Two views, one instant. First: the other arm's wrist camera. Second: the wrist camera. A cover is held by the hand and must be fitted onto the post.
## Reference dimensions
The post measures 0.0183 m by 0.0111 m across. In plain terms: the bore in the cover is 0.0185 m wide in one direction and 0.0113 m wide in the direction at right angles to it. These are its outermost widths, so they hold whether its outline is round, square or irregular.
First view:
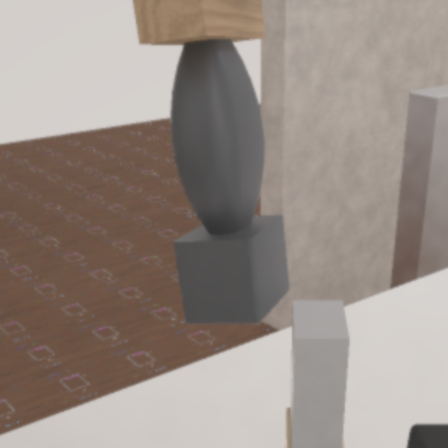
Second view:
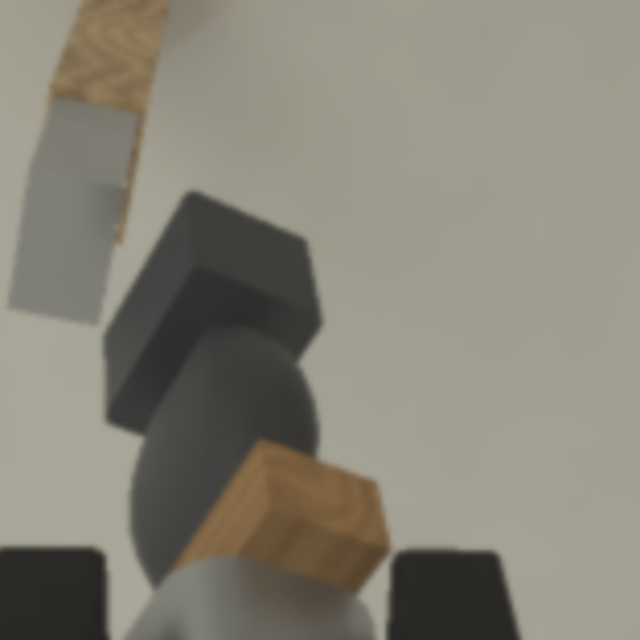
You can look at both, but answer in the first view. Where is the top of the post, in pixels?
(319, 318)
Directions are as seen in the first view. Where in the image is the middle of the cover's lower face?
(240, 306)
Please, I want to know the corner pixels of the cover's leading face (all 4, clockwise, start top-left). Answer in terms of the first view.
(183, 324), (223, 291), (291, 289), (260, 323)
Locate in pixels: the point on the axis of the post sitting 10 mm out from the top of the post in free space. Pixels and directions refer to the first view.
(321, 274)
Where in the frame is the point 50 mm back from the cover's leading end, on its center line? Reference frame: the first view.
(209, 48)
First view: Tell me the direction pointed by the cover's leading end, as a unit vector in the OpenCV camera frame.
[0.11, 0.92, 0.37]
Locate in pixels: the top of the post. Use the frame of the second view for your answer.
(64, 249)
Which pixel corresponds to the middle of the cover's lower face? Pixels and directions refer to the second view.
(204, 289)
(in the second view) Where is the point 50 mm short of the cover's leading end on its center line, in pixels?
(232, 574)
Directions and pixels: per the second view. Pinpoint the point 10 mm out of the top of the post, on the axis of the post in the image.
(55, 282)
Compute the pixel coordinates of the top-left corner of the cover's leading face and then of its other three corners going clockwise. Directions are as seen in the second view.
(187, 185), (311, 240), (219, 384), (99, 338)
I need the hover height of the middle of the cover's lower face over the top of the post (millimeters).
2 mm
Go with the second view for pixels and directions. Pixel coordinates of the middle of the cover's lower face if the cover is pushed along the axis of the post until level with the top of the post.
(205, 281)
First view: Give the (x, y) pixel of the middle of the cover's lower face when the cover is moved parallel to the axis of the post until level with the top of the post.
(240, 316)
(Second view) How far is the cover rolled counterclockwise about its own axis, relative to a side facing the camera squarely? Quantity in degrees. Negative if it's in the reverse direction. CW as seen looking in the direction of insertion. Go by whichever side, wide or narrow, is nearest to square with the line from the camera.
-32
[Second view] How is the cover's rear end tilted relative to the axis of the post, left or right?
right
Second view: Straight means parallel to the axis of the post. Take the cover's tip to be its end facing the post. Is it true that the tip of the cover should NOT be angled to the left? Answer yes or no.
yes
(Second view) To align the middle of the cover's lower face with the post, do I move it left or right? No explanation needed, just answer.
left
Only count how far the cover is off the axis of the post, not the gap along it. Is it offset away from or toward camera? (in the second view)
Away
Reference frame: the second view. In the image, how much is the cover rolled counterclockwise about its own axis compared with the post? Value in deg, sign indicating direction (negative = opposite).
-16
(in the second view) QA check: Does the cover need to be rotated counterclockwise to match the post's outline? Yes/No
Yes
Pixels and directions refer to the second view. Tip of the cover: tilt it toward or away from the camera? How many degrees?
Away, 9°
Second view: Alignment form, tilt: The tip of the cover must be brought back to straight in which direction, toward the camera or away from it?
The tip must be brought back 9° away from the camera.
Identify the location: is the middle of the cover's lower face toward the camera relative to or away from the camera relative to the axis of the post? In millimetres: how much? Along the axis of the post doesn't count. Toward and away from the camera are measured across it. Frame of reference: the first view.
0 mm
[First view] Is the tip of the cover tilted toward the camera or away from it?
toward
